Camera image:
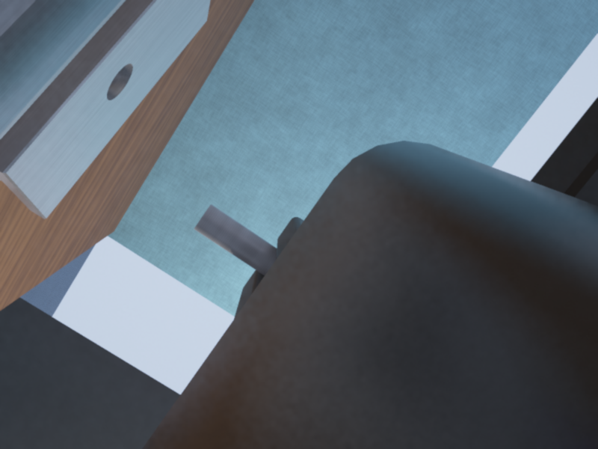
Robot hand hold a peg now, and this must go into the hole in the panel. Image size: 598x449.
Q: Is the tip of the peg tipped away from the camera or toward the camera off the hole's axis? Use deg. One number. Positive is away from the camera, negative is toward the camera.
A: -2

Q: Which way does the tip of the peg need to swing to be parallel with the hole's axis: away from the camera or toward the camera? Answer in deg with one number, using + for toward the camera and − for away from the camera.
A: -2

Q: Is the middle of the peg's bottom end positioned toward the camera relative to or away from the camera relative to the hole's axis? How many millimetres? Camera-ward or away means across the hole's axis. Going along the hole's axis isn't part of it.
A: 9.1 mm away

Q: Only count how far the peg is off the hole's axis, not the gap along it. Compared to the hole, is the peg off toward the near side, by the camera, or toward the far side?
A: Toward the far side, 9.1 mm.

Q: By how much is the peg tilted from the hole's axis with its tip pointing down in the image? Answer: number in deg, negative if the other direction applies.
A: -1
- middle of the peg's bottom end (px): (202, 216)
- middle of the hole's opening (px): (120, 82)
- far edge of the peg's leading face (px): (203, 215)
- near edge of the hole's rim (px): (114, 76)
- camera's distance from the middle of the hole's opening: 13.3 cm
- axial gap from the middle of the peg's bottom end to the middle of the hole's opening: 32.9 mm
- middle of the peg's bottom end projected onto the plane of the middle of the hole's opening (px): (92, 144)
